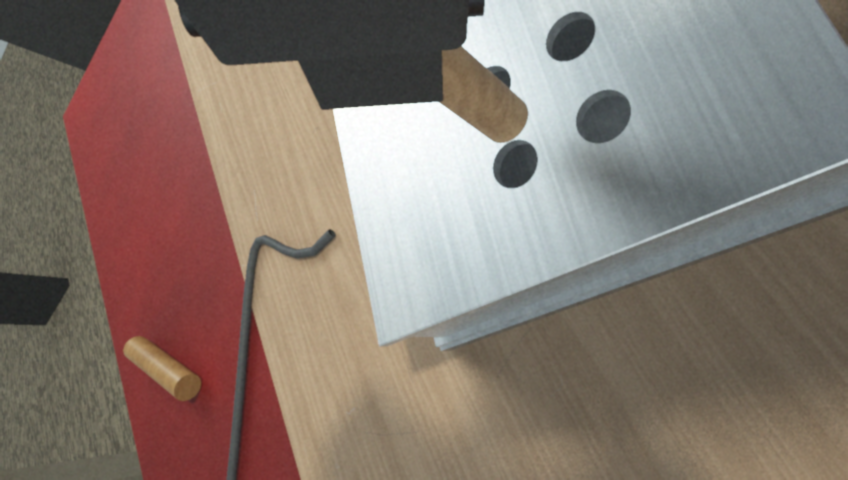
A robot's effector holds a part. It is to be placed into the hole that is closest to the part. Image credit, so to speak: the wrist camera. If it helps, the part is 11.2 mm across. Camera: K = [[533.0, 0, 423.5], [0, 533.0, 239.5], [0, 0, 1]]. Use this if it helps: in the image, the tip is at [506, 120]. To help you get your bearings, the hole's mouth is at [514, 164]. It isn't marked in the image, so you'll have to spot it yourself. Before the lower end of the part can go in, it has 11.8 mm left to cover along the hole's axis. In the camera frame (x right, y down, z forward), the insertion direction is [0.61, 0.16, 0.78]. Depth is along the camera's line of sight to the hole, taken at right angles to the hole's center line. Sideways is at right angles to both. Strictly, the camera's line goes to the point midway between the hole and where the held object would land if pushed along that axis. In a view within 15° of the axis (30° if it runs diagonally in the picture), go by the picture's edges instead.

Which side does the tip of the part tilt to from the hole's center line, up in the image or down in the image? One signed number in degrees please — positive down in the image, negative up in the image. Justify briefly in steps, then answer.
Tip at [506, 120]
20 mm back along its center line: [456, 79]
If it were straight, that would be at [457, 86]
The difference has a component of 5.2 px up in the image
At about 5.2 px/mm, that's 5.2 / 5.2 = 1.0 mm
Its rear end leans asin(1.0 / 20) = 3° that way, so its tip points down in the image
Answer: 3
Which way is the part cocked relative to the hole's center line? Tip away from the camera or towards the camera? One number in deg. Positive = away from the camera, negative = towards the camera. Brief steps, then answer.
Tip at [506, 120]
20 mm back along its center line: [456, 79]
If it were straight, that would be at [457, 86]
The difference has a component of 4.5 px away from the camera
At about 3.71 px/mm, that's 4.5 / 3.71 = 1.2 mm
Its rear end leans asin(1.2 / 20) = 3° that way, so its tip points towards the camera
Answer: -3
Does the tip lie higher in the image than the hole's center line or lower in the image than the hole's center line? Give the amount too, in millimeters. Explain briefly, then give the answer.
Tip at [506, 120], hole at [514, 164]
Gap along the axis ≈ 11.8 mm
Pushed straight in, it lands at [529, 136]
Its miss has a component of 31.7 px up in the image
Scale that way ≈ 4.17 px/mm
Offset = 31.7 / 4.17 = 7.6 mm
Answer: higher, 7.6 mm
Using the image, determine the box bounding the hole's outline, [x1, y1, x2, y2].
[492, 139, 537, 188]
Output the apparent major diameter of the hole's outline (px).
51 px
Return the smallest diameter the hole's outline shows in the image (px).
42 px
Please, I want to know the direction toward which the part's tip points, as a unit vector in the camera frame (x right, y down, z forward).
[0.62, 0.23, 0.75]
